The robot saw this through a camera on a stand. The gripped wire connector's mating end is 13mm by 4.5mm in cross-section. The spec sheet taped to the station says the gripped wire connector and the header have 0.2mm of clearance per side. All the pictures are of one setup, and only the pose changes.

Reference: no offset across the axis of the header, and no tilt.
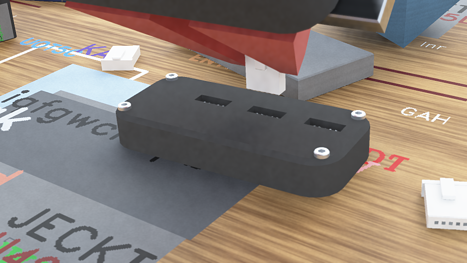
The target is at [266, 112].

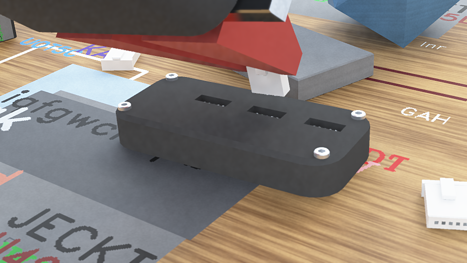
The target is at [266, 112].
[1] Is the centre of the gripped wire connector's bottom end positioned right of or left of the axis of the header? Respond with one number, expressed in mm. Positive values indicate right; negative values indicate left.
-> 1.7
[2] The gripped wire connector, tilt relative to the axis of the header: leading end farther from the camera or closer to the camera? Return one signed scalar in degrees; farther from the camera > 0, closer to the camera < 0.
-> 6.3
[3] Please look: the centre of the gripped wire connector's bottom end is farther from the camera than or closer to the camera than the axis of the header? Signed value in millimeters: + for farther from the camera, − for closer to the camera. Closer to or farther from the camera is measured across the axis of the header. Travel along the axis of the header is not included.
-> 3.4
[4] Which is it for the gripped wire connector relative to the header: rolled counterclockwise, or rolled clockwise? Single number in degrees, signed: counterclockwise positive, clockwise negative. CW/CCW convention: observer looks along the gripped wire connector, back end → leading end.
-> 0.0

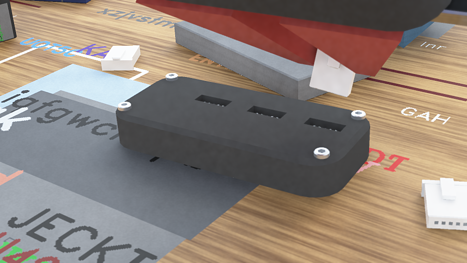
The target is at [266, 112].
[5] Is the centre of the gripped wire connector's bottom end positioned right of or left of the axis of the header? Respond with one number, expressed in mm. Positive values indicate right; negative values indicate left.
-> 21.4
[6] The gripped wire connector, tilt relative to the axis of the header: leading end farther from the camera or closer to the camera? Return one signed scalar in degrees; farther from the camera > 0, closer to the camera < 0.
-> -5.7
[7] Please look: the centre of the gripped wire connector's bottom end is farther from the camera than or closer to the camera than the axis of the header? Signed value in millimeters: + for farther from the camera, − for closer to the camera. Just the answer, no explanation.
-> -10.5
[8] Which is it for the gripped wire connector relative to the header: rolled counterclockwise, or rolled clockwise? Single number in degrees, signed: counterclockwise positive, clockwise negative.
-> 8.4

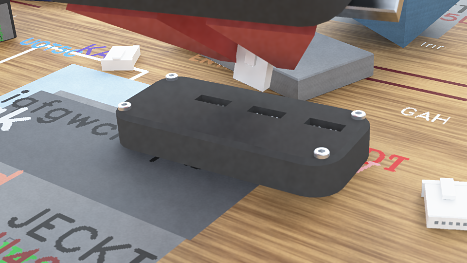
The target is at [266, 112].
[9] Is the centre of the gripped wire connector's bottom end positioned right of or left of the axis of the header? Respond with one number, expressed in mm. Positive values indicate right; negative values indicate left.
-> -5.2
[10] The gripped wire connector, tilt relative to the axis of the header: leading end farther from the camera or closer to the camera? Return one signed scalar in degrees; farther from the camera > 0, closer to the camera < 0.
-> 5.6
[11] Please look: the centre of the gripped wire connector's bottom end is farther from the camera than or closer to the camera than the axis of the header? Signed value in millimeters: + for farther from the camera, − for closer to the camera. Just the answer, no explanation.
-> 9.3
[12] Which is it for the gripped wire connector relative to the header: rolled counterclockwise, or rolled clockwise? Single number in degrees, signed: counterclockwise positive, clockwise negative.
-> -3.4
